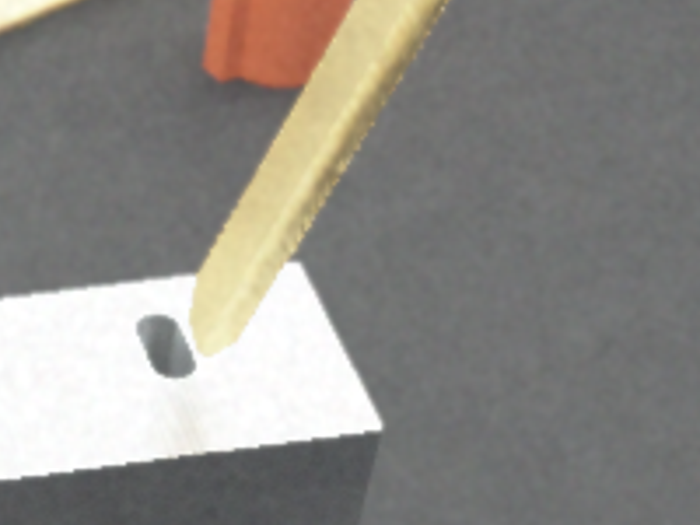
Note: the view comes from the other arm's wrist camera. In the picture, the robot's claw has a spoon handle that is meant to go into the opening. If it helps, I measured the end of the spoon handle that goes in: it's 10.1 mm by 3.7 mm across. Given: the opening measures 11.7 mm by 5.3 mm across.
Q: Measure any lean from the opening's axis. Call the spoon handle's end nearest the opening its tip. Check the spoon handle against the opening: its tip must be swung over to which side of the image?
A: Right
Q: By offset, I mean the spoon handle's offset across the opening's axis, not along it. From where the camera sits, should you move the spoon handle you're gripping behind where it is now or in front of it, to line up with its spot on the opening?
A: Behind
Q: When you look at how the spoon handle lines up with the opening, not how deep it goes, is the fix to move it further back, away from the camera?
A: Yes
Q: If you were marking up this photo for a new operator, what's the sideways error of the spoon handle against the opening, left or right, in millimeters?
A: Right, 3.7 mm
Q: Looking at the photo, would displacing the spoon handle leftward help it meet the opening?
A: Yes
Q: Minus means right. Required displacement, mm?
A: 3.7 mm
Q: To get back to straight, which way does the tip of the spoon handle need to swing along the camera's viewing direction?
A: Toward the camera
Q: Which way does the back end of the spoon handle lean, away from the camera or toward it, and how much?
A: Toward the camera, 5 degrees.
